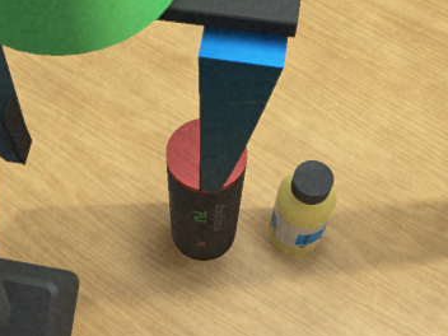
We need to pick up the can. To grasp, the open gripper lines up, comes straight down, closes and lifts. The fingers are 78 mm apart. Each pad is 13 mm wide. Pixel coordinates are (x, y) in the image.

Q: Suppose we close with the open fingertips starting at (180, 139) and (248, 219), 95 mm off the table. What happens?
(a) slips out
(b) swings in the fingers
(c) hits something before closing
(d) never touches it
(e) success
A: e
